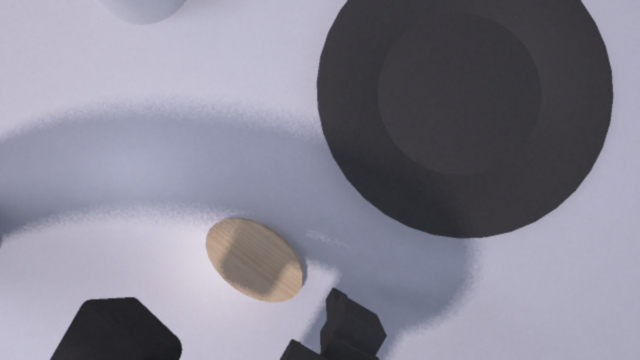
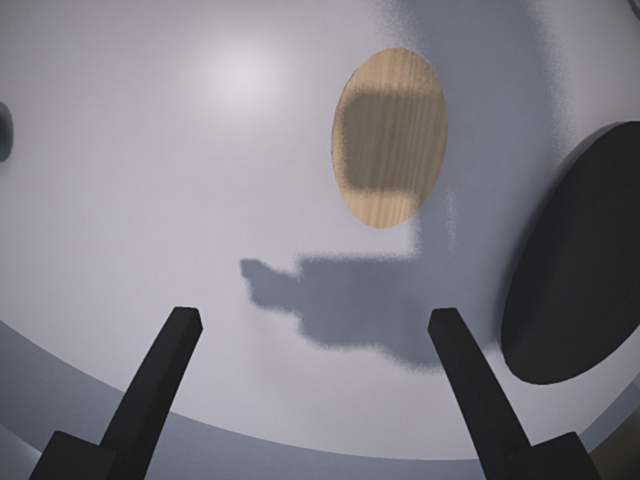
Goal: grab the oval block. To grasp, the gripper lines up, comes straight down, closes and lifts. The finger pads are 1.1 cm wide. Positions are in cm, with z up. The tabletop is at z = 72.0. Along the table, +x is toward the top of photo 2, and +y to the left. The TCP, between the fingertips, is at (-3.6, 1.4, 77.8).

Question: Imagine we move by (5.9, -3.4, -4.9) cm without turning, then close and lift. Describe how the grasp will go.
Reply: It's held firmly, and lifts cleanly.
